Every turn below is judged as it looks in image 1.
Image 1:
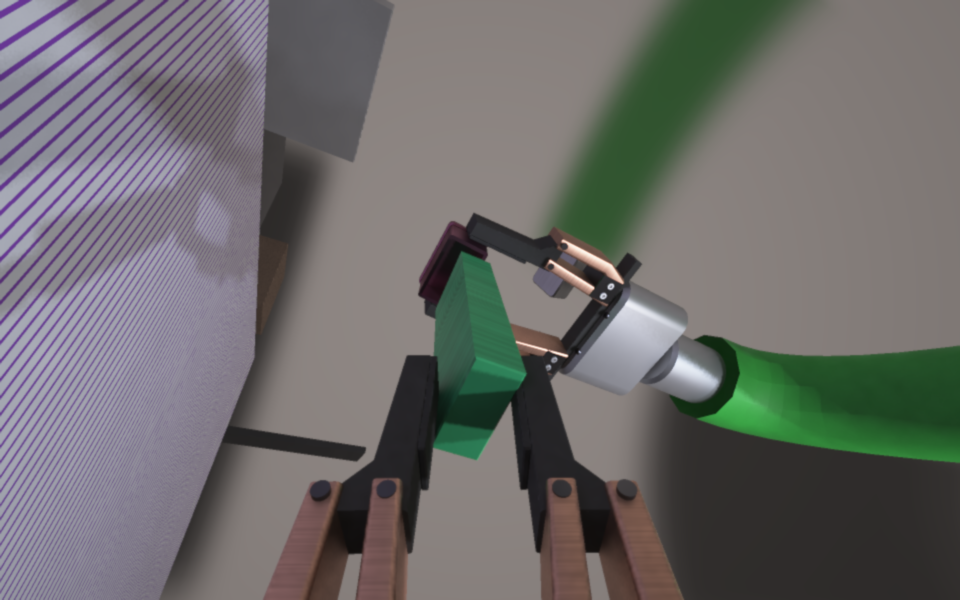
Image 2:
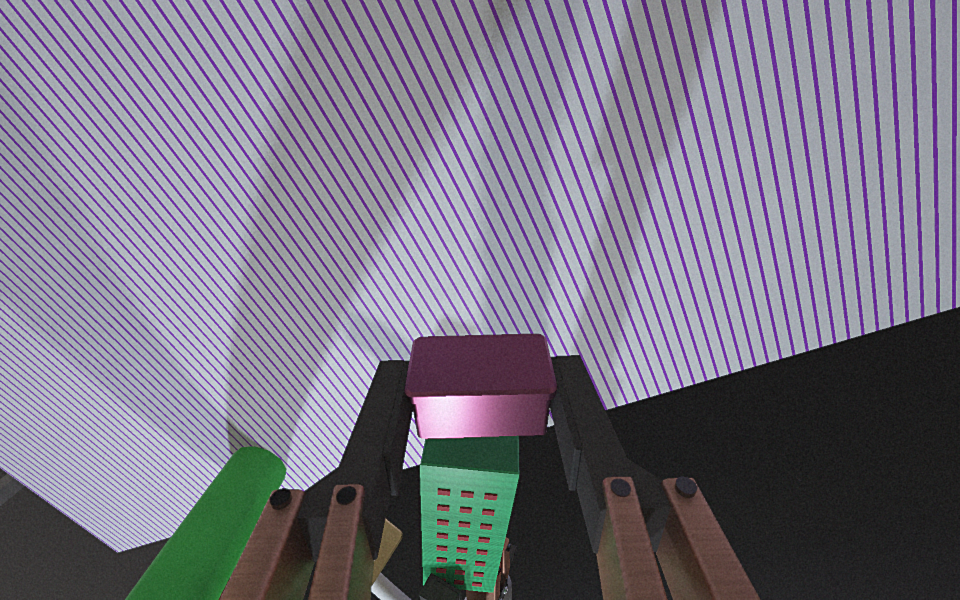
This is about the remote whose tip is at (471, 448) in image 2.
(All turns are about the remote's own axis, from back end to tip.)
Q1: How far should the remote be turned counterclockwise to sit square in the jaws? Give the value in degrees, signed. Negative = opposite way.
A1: 24
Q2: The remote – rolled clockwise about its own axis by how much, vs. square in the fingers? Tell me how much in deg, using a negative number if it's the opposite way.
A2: 24
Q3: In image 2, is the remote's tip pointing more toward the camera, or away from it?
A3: Toward
